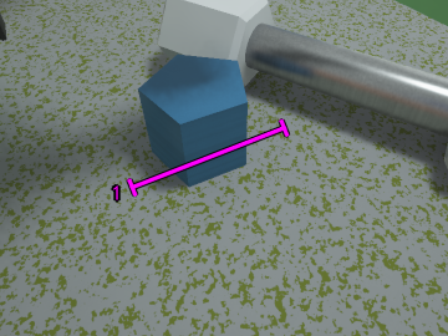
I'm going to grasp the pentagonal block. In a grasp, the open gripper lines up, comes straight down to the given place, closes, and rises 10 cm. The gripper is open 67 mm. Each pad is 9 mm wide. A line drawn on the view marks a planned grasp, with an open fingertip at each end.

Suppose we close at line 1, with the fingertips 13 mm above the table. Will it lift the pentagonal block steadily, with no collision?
Yes
